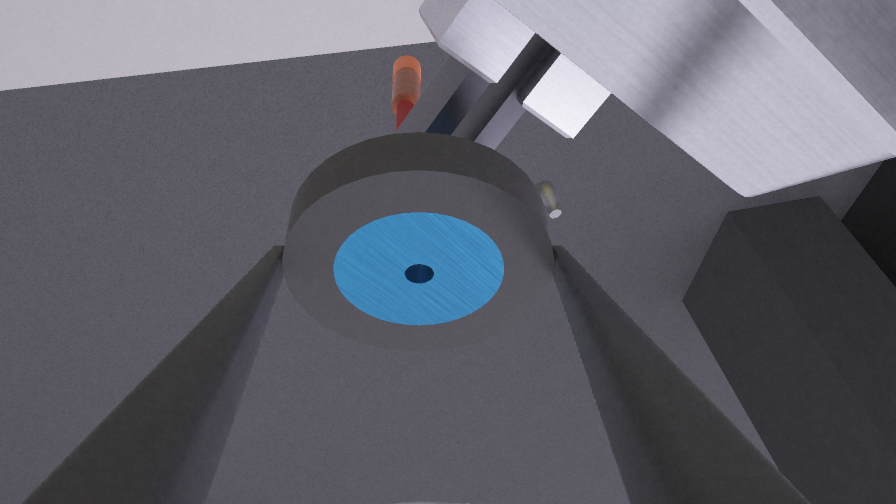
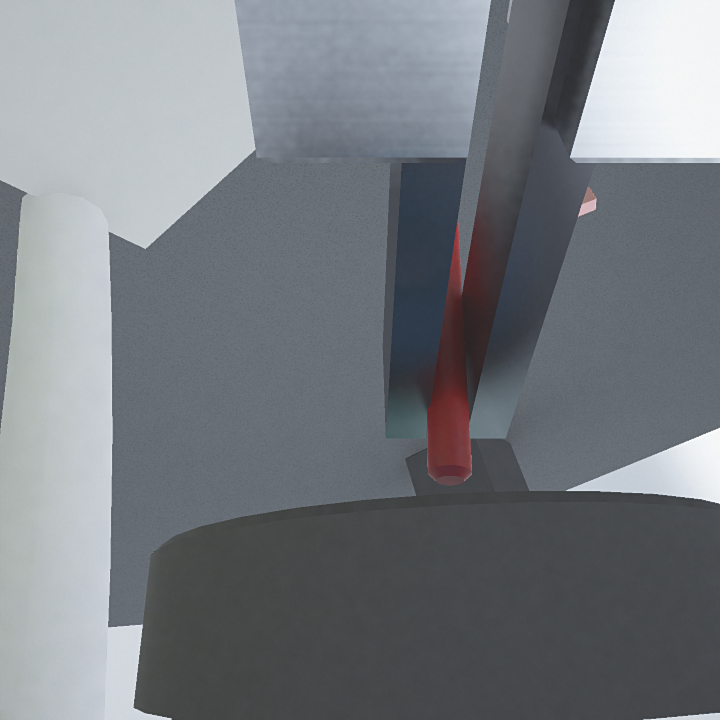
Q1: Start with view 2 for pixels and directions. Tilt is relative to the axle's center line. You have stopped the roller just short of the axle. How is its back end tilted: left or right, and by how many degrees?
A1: Right, 3.6°
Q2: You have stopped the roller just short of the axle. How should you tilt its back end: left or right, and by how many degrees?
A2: Left, 3.6°
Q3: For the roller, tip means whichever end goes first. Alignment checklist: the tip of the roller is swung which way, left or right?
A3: left
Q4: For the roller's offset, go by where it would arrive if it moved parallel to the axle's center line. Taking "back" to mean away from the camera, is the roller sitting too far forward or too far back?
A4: too far forward
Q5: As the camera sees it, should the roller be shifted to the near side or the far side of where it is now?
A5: the far side
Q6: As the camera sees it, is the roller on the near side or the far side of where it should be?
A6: the near side
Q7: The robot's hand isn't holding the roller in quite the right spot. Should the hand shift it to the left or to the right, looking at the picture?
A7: It should shift it to the right.
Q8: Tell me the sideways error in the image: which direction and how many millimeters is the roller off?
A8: Left, 1.3 mm
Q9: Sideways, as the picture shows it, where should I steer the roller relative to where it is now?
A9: Further right
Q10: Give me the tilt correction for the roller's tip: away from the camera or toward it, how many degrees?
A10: Away from the camera, 6.4°
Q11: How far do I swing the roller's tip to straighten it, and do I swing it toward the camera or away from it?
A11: 6.4°, away from the camera
